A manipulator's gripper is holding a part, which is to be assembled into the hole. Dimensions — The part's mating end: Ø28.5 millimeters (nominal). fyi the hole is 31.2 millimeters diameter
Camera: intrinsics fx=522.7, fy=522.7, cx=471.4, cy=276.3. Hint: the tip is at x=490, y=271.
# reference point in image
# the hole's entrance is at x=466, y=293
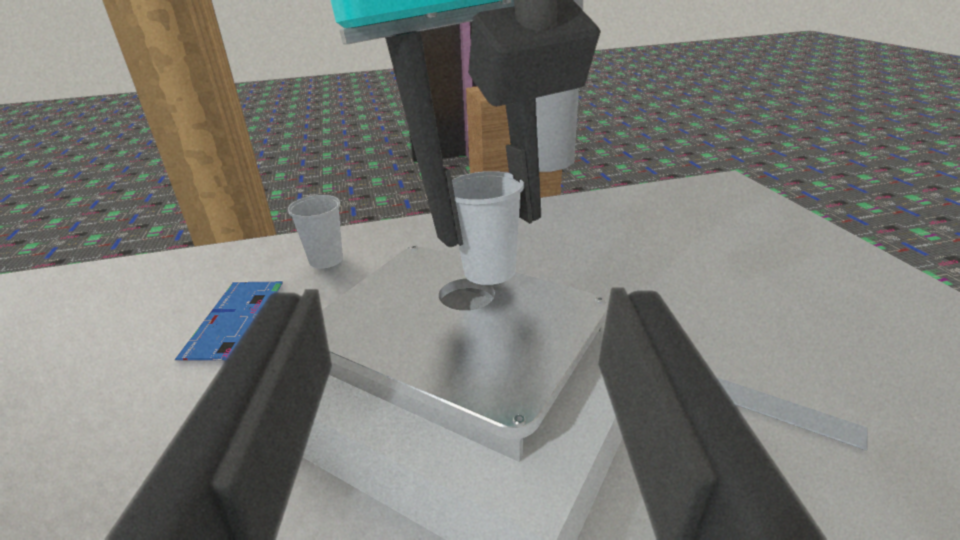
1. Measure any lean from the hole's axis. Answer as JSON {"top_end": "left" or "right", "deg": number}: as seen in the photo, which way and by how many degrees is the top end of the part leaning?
{"top_end": "left", "deg": 2}

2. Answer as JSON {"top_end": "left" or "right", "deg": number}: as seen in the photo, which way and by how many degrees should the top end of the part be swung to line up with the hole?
{"top_end": "right", "deg": 2}

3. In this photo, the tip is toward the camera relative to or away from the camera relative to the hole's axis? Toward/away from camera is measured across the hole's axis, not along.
away

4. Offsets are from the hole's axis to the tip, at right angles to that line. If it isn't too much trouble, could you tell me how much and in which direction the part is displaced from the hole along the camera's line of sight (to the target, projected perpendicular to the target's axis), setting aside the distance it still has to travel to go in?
8.7 mm away from the camera

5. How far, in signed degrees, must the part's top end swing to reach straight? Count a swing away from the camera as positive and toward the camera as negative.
-2°

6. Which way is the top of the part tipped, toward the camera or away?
away
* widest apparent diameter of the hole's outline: 56 px
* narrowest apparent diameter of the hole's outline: 32 px
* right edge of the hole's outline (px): x=494, y=292
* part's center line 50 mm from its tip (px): x=483, y=186
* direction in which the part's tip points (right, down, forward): [0.09, 0.86, 0.50]
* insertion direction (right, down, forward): [0.04, 0.84, 0.54]
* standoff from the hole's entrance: 8.5 mm
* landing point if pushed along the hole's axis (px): x=490, y=284
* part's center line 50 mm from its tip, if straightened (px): x=487, y=187
